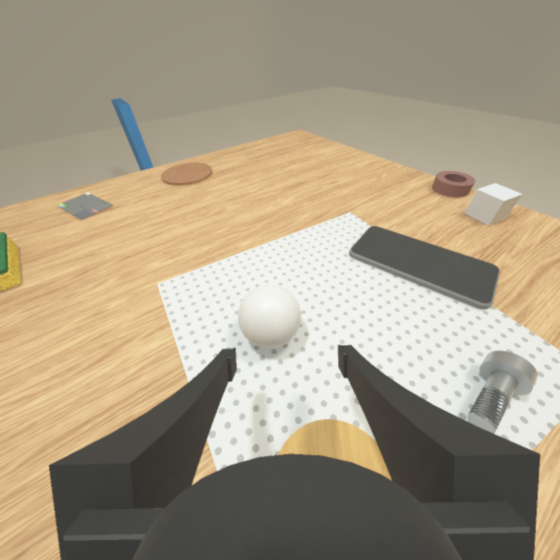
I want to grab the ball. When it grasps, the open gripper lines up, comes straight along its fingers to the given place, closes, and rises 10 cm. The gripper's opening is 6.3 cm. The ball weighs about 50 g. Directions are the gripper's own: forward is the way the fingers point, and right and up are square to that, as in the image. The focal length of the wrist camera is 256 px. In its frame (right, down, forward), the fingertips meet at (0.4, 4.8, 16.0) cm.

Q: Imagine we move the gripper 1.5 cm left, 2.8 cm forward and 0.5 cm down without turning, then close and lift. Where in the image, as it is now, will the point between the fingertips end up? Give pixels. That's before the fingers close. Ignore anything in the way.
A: (265, 349)

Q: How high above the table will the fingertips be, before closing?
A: 3.6 cm

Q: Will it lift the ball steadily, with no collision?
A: No.
